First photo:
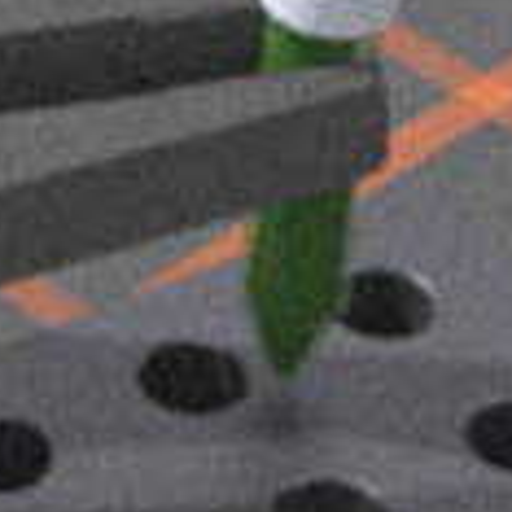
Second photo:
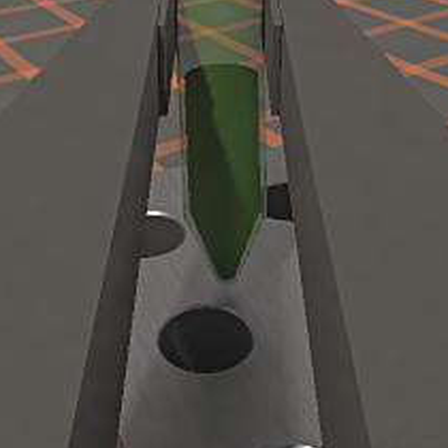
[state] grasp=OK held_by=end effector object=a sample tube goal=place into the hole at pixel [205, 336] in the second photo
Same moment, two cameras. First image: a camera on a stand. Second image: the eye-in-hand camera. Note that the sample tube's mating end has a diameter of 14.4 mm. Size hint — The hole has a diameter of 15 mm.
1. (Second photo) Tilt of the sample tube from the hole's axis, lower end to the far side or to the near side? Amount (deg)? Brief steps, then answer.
Lower end at (226, 279)
30 mm back along its center line: (222, 118)
If it were straight, that would be at (227, 121)
The difference has a component of 3.7 px to the far side
At about 2.64 px/mm, that's 3.7 / 2.64 = 1.4 mm
Its upper end leans asin(1.4 / 30) = 3° that way, so its lower end points to the near side
Answer: Near side, 3 deg
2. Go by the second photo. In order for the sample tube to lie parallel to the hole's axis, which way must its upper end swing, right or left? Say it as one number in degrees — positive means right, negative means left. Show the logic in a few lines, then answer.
Lower end at (226, 279)
30 mm back along its center line: (222, 118)
If it were straight, that would be at (227, 121)
The difference has a component of 4.7 px left
At about 6.03 px/mm, that's 4.7 / 6.03 = 0.8 mm
Its upper end leans asin(0.8 / 30) = 2° that way, so its lower end points right
Answer: 2
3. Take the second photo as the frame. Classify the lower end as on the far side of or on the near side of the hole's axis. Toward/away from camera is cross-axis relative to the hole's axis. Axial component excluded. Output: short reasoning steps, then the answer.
The second photo: lower end at (226, 279), hole at (205, 336)
The first photo: lower end at (282, 373), hole at (192, 376)
Let g be the gap along the axis, d the offset away from the second photo's camera, and s the offset to the right in the second photo
s ≈ 3.5 mm
In the second photo it looks 9.0 mm out along the axis: 0.77 g + 0.64 d - 0.01 s = 9.0
In the first photo it looks 11.9 mm across the axis (right is positive): 0.97 d + 0.24 s = 11.9
Solving: g = 2.3 mm, d = 11.4 mm
Answer: Far side
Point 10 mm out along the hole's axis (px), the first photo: (196, 318)
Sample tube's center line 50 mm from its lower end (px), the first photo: (320, 67)
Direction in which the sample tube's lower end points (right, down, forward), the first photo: [-0.03, 0.88, 0.48]
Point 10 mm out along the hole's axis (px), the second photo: (205, 282)
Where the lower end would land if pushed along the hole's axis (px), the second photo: (226, 290)
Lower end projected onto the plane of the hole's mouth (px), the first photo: (281, 386)
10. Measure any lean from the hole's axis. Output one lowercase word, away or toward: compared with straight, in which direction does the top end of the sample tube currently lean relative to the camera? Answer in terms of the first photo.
away
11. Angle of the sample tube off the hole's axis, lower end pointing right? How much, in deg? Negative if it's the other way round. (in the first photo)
-2
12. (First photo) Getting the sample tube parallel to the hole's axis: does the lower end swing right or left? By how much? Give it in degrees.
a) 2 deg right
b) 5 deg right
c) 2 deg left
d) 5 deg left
a
